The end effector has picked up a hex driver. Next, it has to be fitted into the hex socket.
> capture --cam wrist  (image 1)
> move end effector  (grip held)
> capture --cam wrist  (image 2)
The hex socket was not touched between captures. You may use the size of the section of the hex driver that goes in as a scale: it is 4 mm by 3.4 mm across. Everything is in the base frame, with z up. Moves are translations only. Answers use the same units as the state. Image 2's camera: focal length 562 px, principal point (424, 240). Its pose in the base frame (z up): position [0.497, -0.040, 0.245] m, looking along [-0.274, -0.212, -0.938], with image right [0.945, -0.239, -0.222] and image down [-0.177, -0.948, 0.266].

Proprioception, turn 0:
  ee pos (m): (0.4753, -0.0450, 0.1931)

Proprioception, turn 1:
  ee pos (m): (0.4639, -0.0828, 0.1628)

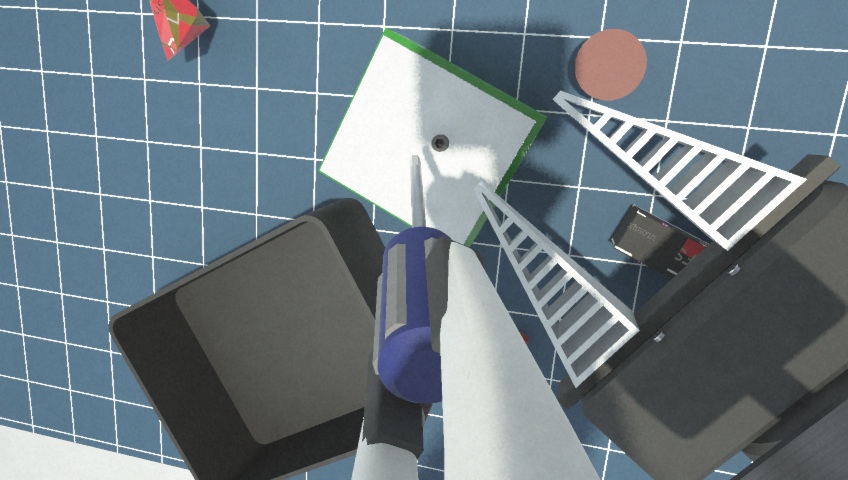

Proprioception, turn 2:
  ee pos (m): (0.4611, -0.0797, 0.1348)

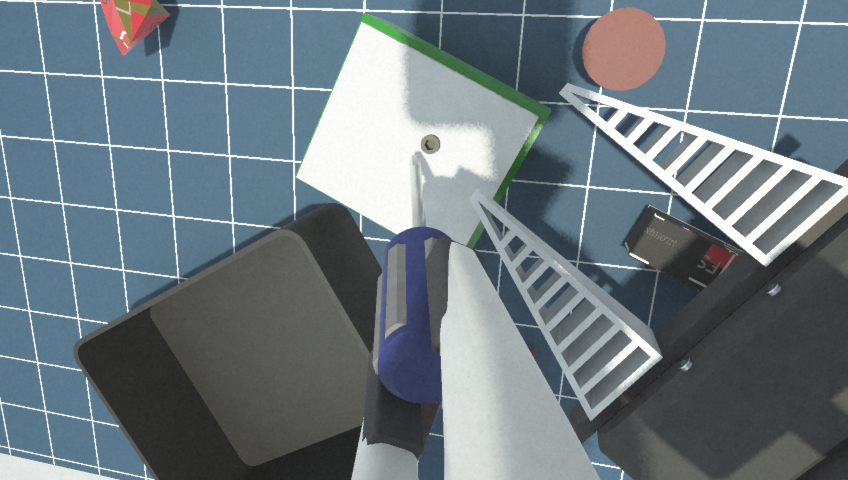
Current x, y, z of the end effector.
(0.4611, -0.0797, 0.1348)

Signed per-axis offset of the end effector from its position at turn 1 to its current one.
(-0.0028, 0.0031, -0.0280)
